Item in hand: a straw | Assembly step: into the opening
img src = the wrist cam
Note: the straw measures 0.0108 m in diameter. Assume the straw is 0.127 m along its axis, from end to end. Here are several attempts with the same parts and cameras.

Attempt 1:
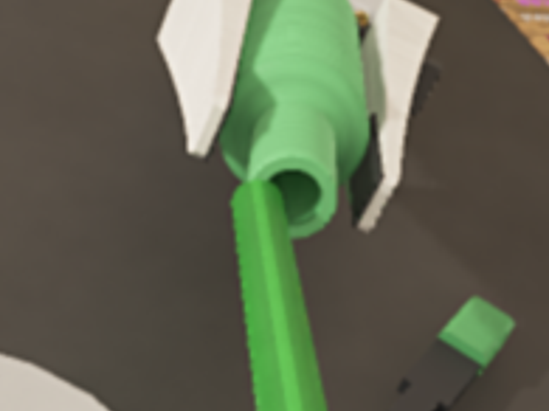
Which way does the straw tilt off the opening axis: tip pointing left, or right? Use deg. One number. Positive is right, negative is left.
-6
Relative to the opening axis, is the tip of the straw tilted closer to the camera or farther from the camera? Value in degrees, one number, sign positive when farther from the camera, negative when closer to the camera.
+2
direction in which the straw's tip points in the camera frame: [-0.11, -0.60, 0.80]
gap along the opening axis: 1.9 mm

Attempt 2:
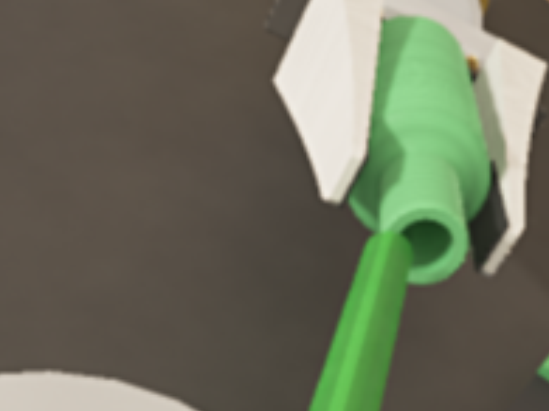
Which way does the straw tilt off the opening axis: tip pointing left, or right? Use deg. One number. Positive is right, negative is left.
+6
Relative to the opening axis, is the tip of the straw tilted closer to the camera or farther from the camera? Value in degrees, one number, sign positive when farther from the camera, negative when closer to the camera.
+9
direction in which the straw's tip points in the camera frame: [0.15, -0.49, 0.86]
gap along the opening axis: 6.9 mm

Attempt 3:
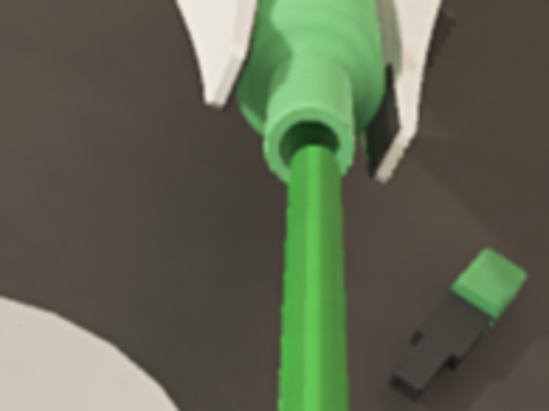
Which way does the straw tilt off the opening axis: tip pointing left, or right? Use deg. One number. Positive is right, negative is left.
0
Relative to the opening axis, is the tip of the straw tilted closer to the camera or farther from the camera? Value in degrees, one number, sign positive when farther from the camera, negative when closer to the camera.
0
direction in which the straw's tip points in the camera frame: [0.00, -0.66, 0.75]
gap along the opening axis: 9.6 mm
